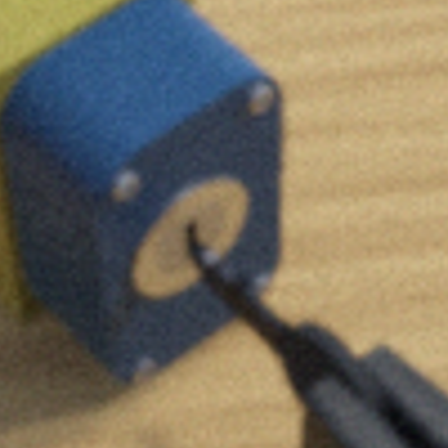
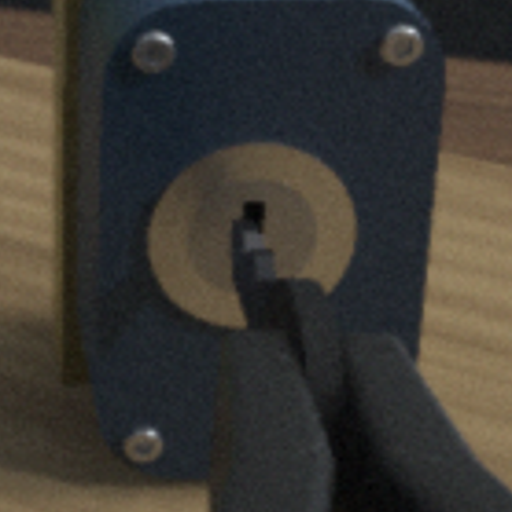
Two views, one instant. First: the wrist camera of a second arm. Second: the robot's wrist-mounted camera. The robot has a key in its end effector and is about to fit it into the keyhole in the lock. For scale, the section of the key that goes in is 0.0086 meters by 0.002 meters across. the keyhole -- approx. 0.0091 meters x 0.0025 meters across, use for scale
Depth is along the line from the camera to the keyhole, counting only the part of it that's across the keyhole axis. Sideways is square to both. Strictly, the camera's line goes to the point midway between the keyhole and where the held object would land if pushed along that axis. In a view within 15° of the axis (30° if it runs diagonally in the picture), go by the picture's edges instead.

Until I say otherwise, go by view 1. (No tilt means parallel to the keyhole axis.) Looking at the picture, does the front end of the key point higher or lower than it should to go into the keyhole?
higher
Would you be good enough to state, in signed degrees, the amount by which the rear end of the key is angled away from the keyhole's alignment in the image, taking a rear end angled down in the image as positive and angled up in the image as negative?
+2°
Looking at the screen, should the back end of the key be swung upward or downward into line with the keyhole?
upward
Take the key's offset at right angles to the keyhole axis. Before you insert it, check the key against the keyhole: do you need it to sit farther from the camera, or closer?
Farther
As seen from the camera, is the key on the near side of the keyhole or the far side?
near
